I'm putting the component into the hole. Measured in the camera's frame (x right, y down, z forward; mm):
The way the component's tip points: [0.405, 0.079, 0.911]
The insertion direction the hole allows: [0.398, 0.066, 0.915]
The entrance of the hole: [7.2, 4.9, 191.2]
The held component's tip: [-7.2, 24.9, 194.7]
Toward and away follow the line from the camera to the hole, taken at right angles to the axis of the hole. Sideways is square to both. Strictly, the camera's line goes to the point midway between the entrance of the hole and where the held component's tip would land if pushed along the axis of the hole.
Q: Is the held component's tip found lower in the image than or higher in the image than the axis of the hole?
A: lower
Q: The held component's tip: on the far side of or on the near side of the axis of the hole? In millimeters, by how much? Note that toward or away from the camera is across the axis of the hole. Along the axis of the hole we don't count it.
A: 15.5 mm to the far side
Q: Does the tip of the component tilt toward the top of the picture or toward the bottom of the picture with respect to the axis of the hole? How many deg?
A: 1 degree down
